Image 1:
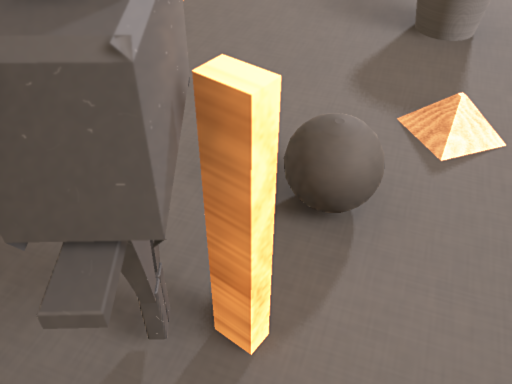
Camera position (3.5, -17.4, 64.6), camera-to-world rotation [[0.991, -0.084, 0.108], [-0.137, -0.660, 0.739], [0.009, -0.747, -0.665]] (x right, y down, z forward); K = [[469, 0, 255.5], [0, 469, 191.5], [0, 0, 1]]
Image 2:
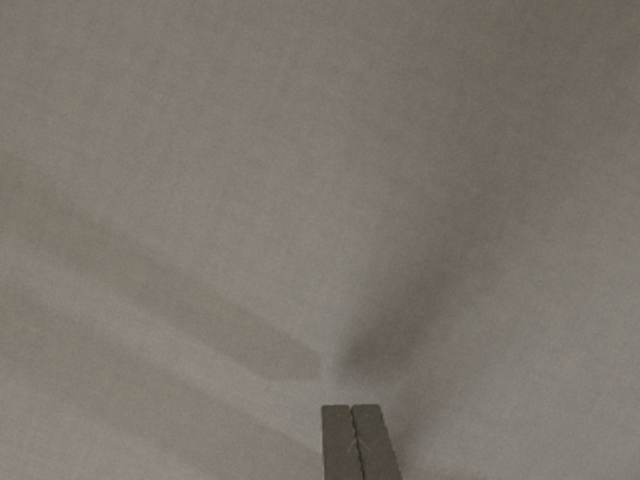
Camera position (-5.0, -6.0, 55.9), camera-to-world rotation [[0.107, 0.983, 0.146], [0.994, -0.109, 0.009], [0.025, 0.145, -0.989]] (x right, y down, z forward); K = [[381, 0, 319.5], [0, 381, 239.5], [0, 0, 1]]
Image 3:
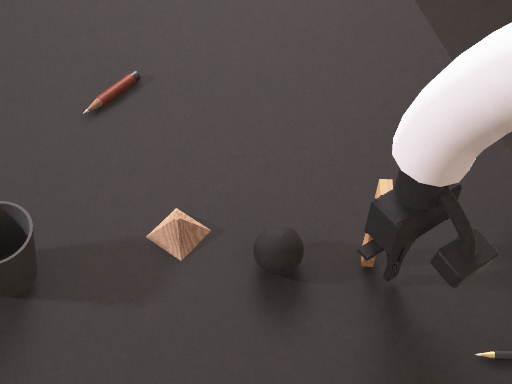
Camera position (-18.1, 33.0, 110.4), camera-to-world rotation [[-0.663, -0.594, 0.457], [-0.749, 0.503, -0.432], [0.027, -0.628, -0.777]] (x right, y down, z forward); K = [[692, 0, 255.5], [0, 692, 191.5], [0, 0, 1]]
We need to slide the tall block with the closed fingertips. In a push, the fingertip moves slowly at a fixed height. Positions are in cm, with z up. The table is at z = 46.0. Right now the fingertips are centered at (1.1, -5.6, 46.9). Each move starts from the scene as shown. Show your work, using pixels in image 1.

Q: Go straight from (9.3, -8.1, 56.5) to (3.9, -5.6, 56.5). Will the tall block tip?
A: Center of mass: (239, 234)
Path: (417, 170) to (215, 133)
The push is 10.5 cm up, and the edge of the base is 1.2 cm past the center of mass.
Tipping takes table friction over about 0.1, and most tables have more.
Answer: Yes

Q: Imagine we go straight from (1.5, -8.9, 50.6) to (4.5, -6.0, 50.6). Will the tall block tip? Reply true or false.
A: Center of mass: (239, 234)
Path: (157, 346) to (237, 267)
The push is 4.6 cm up, and the edge of the base is 0.6 cm past the center of mass.
Tipping takes table friction over about 0.1, and most tables have more.
Answer: true

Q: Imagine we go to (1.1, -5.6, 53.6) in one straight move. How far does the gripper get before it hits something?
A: Path of the gripper's tip: (159, 323) to (134, 211)
Height above the table: 0.9 cm to 7.6 cm
Nothing is in the way.
Answer: All the way

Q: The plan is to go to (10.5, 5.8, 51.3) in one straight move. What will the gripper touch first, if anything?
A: Path of the gripper's tip: (159, 323) to (320, 88)
Height above the table: 0.9 cm to 5.3 cm
After 1.0 cm, the body of the gripper hits the tall block at (197, 125).
Answer: The tall block

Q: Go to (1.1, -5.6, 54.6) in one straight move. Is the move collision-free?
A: Path of the gripper's tip: (159, 323) to (129, 189)
Height above the table: 0.9 cm to 8.6 cm
Nothing is in the way.
Answer: Yes.
